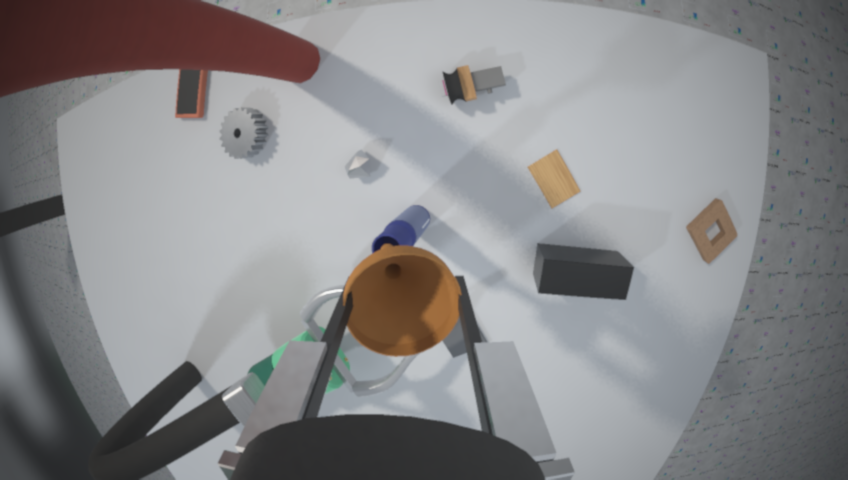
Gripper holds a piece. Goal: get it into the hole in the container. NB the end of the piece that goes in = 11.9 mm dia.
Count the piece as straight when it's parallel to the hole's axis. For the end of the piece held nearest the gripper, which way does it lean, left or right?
right
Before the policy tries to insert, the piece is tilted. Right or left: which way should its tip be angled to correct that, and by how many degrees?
Right, 22 degrees
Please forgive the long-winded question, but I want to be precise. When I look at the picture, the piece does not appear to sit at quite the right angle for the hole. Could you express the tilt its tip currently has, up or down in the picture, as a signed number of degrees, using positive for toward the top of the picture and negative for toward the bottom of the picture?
+3°
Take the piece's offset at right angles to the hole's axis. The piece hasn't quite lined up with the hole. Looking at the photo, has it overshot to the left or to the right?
It has overshot to the right.
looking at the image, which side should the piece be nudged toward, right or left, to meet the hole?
left
